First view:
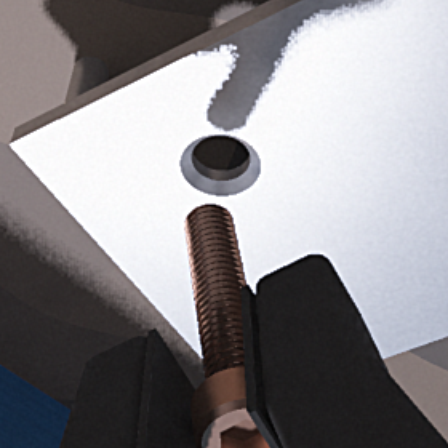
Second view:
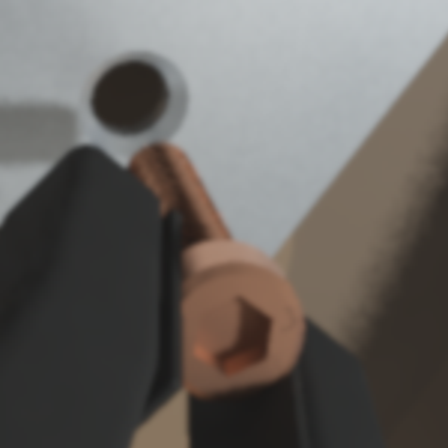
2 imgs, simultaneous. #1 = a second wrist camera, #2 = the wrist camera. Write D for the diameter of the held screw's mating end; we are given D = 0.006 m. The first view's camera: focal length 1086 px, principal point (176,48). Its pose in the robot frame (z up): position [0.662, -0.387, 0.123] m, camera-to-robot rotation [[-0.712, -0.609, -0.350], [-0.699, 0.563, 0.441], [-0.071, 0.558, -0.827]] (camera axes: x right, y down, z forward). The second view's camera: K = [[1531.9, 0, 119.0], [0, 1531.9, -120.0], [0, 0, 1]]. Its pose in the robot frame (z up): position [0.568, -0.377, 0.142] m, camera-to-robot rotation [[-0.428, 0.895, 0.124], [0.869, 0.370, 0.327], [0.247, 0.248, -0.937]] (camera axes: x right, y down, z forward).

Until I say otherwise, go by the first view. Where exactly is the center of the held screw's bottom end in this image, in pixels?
(208,222)
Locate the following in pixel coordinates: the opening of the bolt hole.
(220,165)
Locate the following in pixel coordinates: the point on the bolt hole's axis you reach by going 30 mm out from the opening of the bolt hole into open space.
(209,357)
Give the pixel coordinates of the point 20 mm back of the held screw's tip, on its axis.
(230,349)
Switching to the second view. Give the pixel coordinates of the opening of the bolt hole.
(134,104)
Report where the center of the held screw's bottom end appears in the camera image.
(158,175)
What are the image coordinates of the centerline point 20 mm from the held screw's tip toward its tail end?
(202,268)
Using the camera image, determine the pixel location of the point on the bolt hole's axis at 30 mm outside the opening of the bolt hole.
(242,267)
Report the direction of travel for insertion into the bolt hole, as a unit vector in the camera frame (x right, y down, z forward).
[-0.25, -0.25, 0.94]
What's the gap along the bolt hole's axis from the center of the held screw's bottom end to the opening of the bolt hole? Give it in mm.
12 mm
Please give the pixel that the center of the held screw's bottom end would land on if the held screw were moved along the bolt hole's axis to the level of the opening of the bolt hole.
(123,119)
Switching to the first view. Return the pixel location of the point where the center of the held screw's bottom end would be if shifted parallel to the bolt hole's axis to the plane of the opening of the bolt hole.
(212,156)
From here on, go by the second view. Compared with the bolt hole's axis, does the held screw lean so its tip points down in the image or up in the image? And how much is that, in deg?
7° down
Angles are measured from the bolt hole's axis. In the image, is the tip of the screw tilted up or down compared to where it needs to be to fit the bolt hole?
down
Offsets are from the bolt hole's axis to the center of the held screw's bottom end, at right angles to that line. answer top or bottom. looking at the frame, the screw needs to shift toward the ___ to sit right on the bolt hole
top
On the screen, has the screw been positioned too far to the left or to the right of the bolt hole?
It has been positioned too far to the left.
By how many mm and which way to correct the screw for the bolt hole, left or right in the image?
1 mm right
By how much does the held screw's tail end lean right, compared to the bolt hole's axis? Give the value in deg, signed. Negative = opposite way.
-7
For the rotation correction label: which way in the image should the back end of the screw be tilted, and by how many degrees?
Right, 7°
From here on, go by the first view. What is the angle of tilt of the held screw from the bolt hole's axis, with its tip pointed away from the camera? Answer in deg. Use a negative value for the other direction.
5
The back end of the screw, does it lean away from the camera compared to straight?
No
